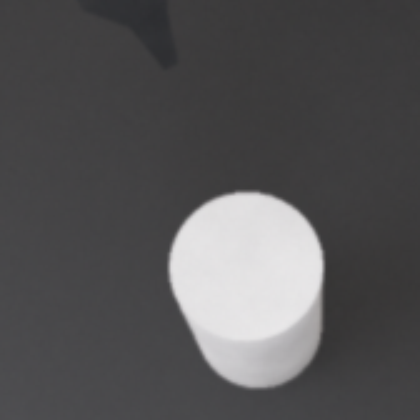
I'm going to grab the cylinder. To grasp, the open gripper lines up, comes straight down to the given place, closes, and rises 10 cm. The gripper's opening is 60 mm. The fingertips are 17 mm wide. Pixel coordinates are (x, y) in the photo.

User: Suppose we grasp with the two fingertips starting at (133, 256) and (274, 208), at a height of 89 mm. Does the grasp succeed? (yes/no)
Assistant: no
